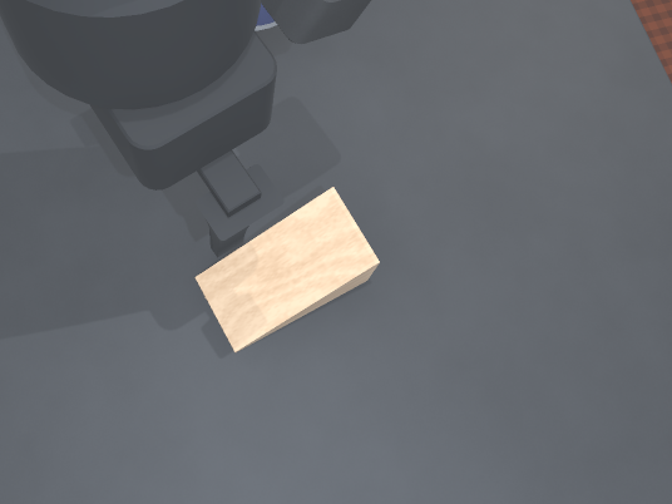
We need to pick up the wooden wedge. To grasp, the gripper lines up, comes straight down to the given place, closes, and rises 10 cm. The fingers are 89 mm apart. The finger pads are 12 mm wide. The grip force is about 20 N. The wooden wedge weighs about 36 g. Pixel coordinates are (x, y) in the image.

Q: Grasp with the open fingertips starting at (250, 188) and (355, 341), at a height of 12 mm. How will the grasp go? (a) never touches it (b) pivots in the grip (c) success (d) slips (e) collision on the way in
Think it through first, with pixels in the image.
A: Way in: clear.
The fingers overlap it by 16 mm from their tips.
Width at the pads: 41 mm
Once gripped, the pads press on it about 5° from head-on.
Weight: about 36 g
Center of mass: (302, 263), 0 mm horizontally from the middle of where it's gripped
The pads can hold that.
Answer: c
